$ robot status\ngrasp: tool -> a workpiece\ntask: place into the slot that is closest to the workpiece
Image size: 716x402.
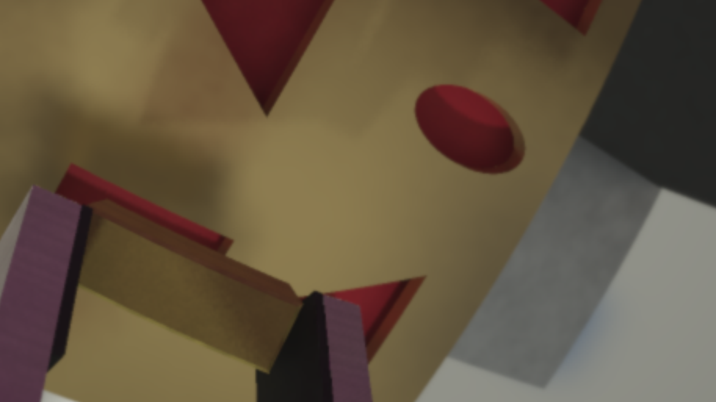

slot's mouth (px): (137, 235)
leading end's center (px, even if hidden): (183, 272)
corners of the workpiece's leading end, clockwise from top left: (109, 204), (283, 284), (258, 337), (84, 256)
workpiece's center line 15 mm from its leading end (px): (179, 285)
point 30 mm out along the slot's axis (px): (157, 299)
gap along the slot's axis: 26 mm
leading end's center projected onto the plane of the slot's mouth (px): (162, 221)
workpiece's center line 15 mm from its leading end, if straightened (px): (199, 311)
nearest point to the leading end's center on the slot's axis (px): (154, 289)
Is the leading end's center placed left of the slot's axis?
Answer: no
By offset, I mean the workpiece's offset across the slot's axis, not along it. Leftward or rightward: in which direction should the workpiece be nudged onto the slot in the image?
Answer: Leftward
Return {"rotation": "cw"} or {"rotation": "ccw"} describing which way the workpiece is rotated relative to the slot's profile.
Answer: {"rotation": "ccw"}
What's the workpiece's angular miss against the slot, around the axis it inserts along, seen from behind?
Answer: 3 degrees counterclockwise
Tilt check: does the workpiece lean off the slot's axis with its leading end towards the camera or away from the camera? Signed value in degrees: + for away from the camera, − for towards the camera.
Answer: 22
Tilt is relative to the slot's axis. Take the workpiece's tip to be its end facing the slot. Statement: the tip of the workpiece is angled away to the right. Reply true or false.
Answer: true
